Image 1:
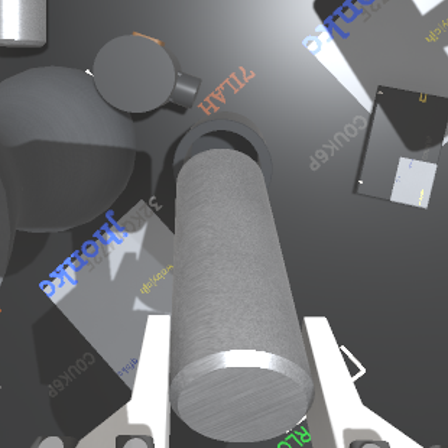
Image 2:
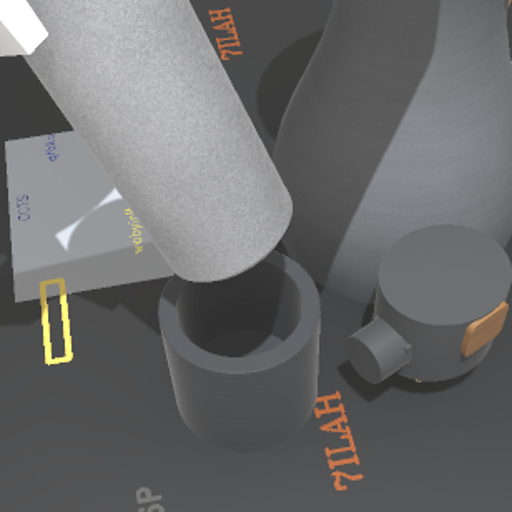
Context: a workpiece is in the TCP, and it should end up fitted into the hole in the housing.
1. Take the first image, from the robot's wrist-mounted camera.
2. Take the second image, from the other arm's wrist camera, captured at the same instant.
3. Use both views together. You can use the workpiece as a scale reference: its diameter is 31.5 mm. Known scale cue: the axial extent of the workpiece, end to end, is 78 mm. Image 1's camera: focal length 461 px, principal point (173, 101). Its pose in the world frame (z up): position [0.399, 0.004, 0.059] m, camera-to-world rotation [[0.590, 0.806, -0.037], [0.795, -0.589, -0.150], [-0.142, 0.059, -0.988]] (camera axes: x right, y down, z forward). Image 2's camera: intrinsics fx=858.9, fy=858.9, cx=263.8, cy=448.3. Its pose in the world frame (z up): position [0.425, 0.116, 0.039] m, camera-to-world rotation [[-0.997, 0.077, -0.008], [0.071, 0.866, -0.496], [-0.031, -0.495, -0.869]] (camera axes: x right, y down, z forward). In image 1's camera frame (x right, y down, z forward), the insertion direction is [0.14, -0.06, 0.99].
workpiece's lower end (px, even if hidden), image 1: (219, 181)
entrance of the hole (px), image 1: (221, 168)
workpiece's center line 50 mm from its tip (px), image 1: (231, 295)
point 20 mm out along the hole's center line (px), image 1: (219, 179)
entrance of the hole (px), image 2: (239, 305)
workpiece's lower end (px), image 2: (233, 237)
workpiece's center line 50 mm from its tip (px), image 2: (115, 42)
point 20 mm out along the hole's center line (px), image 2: (234, 251)
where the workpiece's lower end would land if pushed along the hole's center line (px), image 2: (239, 306)
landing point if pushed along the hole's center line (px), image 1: (222, 168)
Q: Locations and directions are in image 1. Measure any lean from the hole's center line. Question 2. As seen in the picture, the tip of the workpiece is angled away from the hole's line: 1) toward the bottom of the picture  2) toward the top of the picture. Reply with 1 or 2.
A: 2
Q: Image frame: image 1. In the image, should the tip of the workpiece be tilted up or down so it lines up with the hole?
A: down
